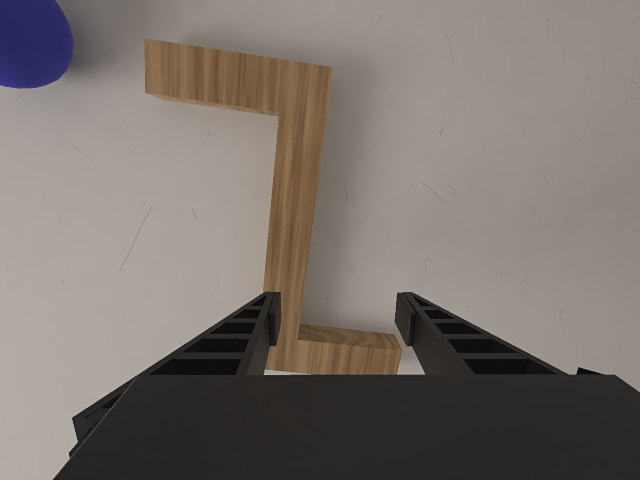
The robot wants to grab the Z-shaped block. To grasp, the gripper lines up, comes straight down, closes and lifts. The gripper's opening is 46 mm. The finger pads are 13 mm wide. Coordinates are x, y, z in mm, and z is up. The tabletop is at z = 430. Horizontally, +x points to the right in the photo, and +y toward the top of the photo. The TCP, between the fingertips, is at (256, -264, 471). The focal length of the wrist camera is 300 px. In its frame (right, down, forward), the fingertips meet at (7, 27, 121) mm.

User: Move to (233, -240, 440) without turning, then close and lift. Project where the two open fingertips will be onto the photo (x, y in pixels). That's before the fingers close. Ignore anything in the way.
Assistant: (237, 230) and (333, 231)

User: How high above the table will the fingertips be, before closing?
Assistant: 10 mm

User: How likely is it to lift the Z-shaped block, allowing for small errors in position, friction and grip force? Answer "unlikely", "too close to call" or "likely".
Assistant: likely

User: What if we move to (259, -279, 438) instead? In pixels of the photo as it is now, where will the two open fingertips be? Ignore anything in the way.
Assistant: (294, 302) and (382, 302)
